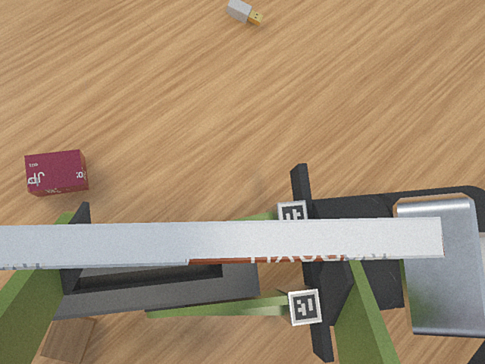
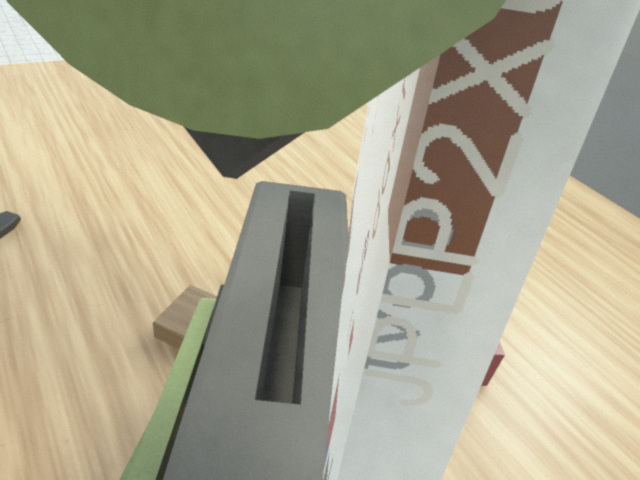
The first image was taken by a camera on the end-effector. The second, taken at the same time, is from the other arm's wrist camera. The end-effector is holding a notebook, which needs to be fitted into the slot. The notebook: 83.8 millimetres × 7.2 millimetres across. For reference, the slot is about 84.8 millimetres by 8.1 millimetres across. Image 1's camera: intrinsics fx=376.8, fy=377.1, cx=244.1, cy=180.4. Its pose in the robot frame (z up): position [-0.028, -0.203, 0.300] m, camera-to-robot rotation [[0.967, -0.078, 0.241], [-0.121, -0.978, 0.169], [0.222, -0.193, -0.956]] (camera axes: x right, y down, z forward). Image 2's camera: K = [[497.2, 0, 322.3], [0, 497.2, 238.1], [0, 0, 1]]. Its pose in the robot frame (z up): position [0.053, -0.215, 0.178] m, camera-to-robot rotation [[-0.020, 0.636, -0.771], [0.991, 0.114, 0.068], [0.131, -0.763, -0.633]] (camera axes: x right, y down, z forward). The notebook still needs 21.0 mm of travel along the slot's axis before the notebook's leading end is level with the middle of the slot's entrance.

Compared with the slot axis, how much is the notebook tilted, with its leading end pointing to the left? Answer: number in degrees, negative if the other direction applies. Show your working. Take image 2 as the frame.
Leading end at (363, 301)
30 mm back along its center line: (403, 120)
If it were straight, that would be at (403, 120)
The difference has a component of 0.0 px to the left
At about 7.7 px/mm, that's 0.0 / 7.7 = 0.0 mm
Its back end leans asin(0.0 / 30) = 0° that way
Answer: 0
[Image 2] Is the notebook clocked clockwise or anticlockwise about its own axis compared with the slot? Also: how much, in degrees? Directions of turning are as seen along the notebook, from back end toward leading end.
clockwise, 5°
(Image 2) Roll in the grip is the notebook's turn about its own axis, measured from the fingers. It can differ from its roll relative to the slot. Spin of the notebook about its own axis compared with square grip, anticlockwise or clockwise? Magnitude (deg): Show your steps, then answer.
Across its leading end, its midline runs from (344, 298) to (382, 304)
Square in the fingers, that would run from (345, 296) to (382, 306)
So it's rolled about 9° anticlockwise
Answer: anticlockwise, 9°
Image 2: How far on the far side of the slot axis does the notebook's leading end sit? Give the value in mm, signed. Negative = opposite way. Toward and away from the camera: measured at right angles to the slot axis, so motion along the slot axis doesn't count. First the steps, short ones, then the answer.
Leading end at (363, 301), slot at (293, 266)
Gap along the axis ≈ 21.0 mm
Pushed straight in, it lands at (343, 391)
Its miss has a component of 113.3 px nearer to the camera
Scale that way ≈ 3.03 px/mm
Offset = 113.3 / 3.03 = 37.4 mm
Answer: -37.4
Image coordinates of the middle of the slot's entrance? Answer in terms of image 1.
(139, 278)
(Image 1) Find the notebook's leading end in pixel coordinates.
(212, 247)
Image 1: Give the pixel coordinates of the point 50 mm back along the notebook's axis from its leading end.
(211, 246)
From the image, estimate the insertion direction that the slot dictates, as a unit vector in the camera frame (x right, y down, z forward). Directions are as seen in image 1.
[-0.08, 0.18, 0.98]
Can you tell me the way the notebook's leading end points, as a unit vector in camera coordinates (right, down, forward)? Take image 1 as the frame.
[-0.08, 0.18, 0.98]
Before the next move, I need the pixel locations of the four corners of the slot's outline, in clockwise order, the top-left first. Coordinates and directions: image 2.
(289, 190), (314, 193), (301, 404), (254, 400)
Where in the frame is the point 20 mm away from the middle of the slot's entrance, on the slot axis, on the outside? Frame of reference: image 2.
(302, 193)
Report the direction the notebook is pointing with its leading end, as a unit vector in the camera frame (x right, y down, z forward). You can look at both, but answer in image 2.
[-0.13, 0.85, 0.51]
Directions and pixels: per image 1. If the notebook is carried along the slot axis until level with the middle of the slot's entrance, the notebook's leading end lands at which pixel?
(212, 247)
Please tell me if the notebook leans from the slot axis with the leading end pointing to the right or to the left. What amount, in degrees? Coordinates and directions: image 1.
0°
